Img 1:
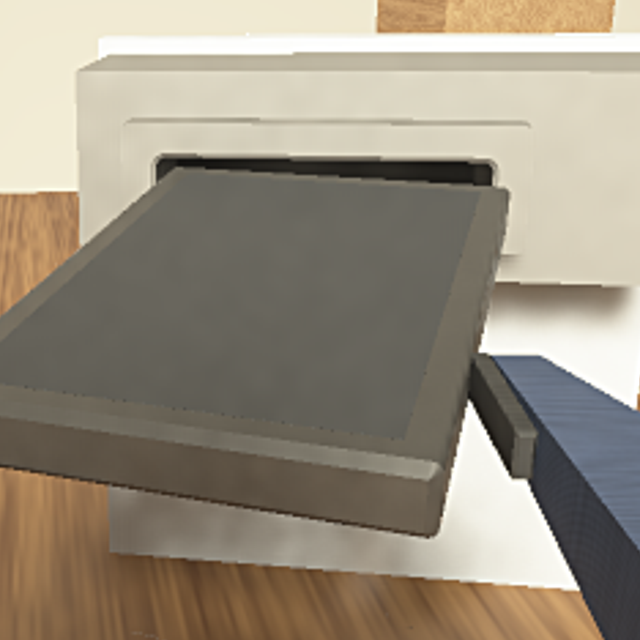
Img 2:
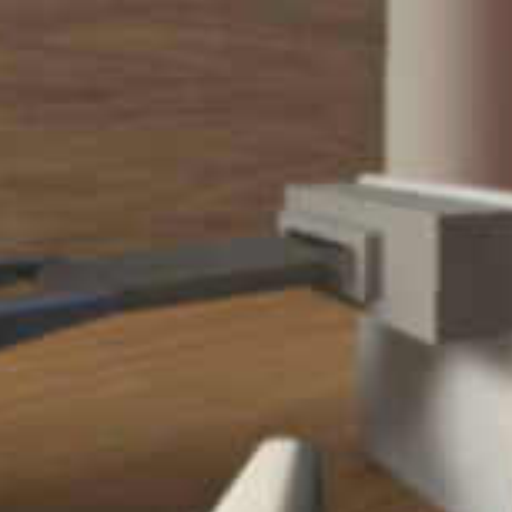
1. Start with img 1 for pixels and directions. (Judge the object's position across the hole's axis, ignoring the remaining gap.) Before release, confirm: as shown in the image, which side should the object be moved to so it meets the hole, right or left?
Left
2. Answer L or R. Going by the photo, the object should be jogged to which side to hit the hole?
L
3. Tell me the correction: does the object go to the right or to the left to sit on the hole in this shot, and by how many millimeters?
To the left, 2.6 millimeters
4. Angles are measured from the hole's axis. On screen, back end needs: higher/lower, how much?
Higher, 5°
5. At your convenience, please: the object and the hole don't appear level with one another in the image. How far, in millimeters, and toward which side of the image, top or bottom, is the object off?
Toward the bottom, 0.8 mm
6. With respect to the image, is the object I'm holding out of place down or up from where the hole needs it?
down
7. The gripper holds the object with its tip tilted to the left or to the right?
The tip is tilted to the right.
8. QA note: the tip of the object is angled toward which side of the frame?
Right
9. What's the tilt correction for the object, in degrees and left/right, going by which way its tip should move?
10° left
